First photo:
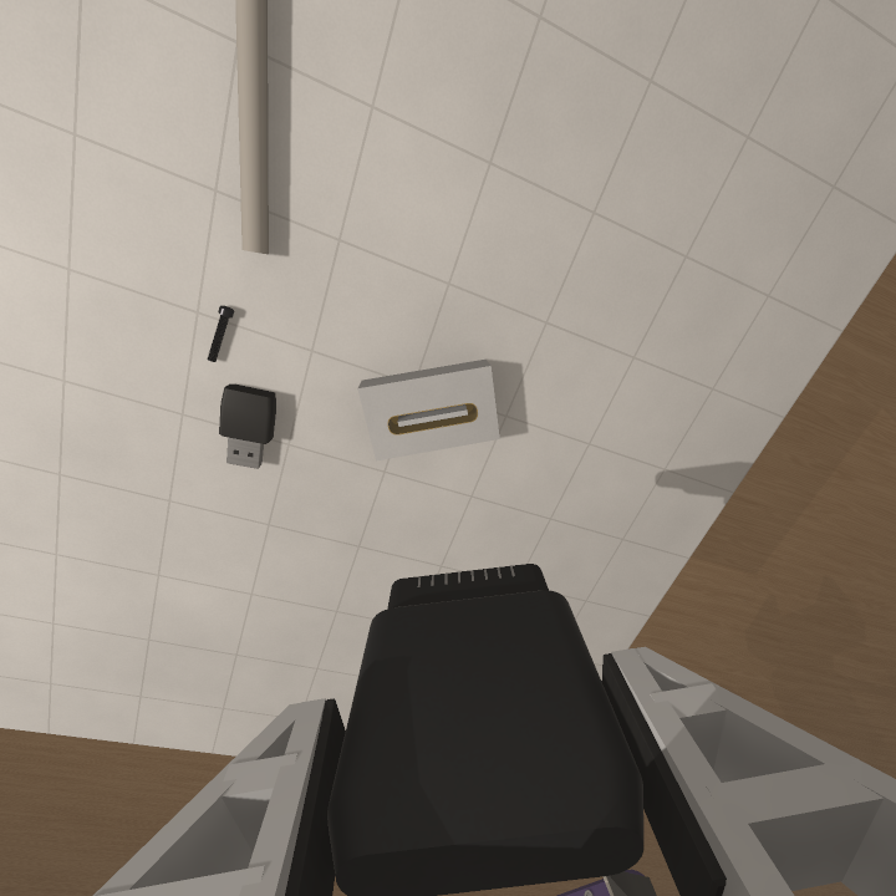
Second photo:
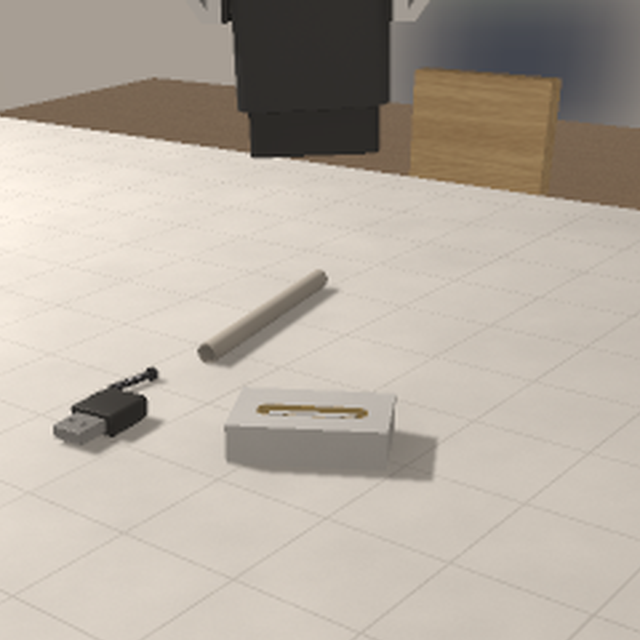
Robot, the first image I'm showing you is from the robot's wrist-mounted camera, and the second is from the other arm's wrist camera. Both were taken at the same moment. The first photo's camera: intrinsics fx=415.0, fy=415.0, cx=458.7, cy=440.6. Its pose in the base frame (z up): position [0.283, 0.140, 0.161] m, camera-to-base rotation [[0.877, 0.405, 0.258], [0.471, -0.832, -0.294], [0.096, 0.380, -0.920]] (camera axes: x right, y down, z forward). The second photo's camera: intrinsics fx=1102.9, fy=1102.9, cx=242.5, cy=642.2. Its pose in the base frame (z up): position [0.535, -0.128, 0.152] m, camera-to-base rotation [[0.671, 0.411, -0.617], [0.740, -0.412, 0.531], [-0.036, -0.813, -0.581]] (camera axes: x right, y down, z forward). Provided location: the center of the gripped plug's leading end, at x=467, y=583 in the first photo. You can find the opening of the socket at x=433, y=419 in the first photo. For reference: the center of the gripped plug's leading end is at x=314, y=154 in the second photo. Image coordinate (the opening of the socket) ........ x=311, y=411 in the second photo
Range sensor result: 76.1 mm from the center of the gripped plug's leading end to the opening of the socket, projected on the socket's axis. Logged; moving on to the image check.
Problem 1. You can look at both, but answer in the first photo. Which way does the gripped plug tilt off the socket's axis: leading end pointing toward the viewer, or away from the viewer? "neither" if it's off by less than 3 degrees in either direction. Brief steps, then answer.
Leading end at x=467, y=583
30 mm back along its center line: x=477, y=708
If it were straight, that would be at x=489, y=718
The difference has a component of 10.9 px toward the viewer
At about 4.34 px/mm, that's 10.9 / 4.34 = 2.5 mm
Its back end leans asin(2.5 / 30) = 5° that way, so its leading end points away from the viewer
=> Away
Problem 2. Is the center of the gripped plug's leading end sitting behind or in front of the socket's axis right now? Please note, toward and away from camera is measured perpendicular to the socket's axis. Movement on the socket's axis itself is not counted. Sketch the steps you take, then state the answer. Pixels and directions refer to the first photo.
The first photo: leading end at x=467, y=583, socket at x=433, y=419
The second photo: leading end at x=314, y=154, socket at x=311, y=411
Let g be the gap along the axis, d the offset away from the first photo's camera, and s the offset to the right in the first photo
s ≈ 3.0 mm
In the first photo it looks 36.8 mm out along the axis: 0.33 g + 0.94 d - 0.03 s = 36.8
In the second photo it looks 64.6 mm out along the axis: 0.92 g - 0.4 d - 0.07 s = 64.6
Solving: g = 75.9 mm, d = 12.6 mm
=> Behind
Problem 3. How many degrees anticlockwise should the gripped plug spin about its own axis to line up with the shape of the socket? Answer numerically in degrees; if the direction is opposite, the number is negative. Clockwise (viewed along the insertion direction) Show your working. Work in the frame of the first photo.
Across its leading end, its midline runs from x=392, y=592 to x=541, y=574
Matched to the socket, that would run from x=392, y=594 to x=541, y=571
So it's rolled about 2° clockwise
=> 2
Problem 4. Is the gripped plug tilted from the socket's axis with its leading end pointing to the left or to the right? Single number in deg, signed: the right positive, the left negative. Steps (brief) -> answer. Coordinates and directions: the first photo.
Leading end at x=467, y=583
30 mm back along its center line: x=477, y=708
If it were straight, that would be at x=489, y=718
The difference has a component of 10.3 px to the left
At about 6.53 px/mm, that's 10.3 / 6.53 = 1.6 mm
Its back end leans asin(1.6 / 30) = 3° that way, so its leading end points to the right
=> 3
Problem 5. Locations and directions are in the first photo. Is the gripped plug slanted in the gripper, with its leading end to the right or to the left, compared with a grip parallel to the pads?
Right
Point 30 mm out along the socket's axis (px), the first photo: x=436, y=450
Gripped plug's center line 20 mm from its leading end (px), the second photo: x=312, y=67
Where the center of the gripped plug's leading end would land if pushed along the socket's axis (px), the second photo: x=314, y=428
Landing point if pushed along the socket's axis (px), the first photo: x=444, y=447
